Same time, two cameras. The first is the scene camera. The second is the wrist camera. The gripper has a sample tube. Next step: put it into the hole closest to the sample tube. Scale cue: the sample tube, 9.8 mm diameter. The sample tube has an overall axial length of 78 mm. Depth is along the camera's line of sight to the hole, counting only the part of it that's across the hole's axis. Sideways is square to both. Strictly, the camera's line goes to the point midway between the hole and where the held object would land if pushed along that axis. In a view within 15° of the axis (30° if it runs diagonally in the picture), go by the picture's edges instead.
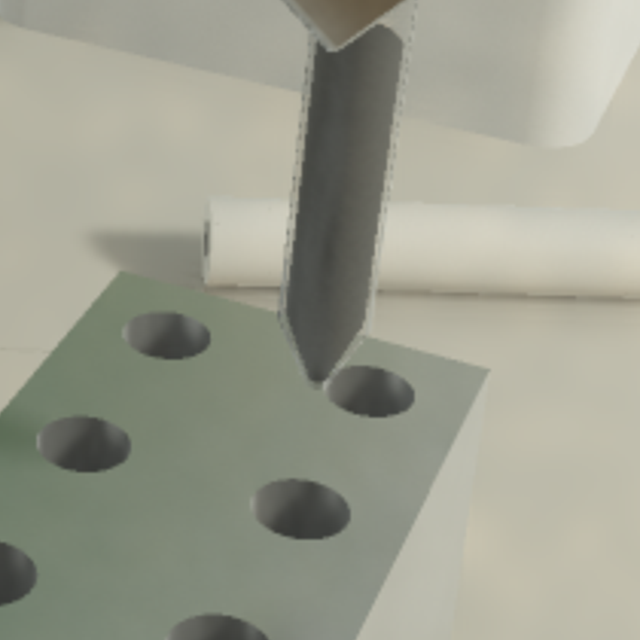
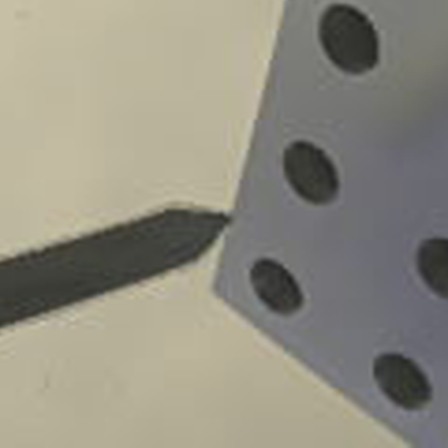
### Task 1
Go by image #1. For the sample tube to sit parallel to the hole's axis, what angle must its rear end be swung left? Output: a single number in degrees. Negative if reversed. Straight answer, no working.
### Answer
1

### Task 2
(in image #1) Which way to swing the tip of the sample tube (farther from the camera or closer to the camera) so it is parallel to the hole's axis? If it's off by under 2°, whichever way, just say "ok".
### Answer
Closer
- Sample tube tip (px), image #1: (316, 381)
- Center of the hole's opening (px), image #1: (300, 508)
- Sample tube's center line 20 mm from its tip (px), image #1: (335, 235)
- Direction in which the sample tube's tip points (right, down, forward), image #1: [-0.03, 0.84, 0.54]
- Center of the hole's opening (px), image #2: (310, 173)
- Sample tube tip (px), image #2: (229, 218)
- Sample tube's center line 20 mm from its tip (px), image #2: (121, 256)
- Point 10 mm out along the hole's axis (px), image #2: (263, 200)
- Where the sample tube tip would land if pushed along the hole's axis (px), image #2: (309, 173)
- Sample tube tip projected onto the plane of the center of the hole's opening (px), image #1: (302, 509)
